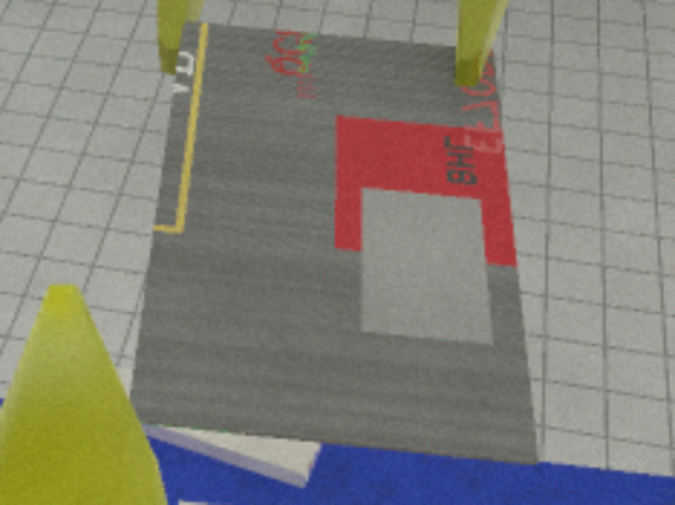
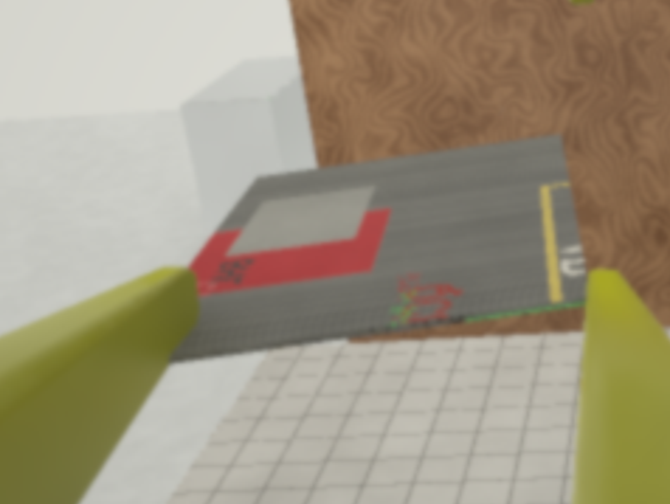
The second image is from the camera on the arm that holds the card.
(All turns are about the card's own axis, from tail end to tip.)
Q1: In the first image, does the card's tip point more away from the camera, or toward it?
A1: toward
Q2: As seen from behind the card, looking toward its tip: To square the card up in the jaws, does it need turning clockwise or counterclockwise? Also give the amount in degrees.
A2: clockwise, 8°
